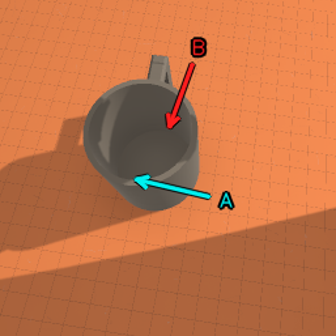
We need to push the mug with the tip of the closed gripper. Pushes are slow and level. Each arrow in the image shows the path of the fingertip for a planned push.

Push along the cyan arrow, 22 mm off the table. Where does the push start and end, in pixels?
From (208, 196) to (136, 179)

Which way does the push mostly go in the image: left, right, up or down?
left

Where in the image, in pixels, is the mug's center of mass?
(152, 145)

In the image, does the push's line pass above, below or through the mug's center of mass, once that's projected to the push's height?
Below it

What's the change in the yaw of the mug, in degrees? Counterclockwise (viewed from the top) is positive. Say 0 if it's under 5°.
-42
